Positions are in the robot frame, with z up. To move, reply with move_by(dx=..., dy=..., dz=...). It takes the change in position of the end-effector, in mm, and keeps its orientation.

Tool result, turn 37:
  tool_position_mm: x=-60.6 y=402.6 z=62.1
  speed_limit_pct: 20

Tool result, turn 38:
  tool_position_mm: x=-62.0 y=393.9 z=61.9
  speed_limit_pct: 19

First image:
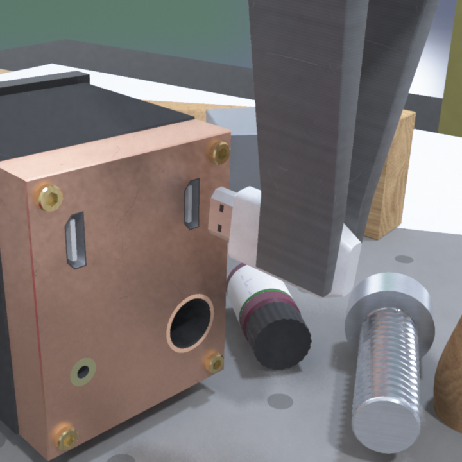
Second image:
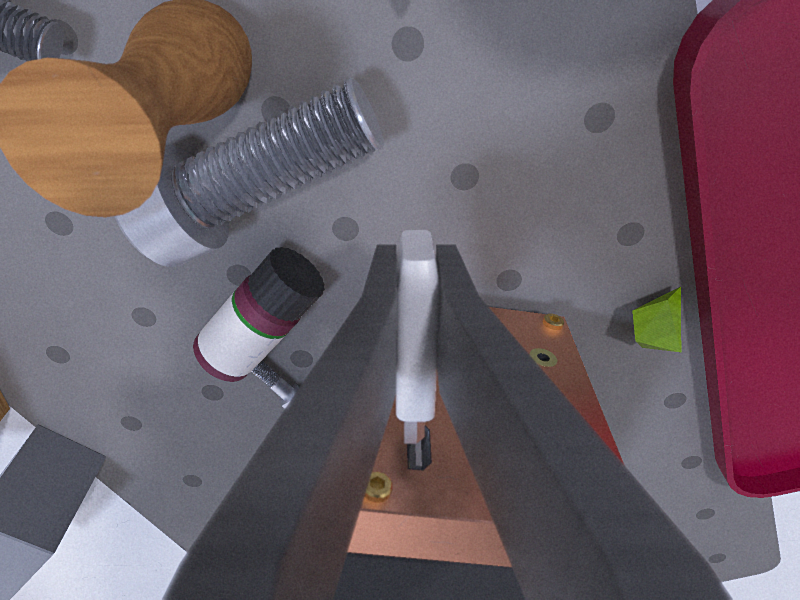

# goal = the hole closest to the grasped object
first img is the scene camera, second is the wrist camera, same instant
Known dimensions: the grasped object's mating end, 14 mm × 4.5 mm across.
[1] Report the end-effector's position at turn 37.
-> x=-60.6 y=402.6 z=62.1
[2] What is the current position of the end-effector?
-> x=-62.0 y=393.9 z=61.9
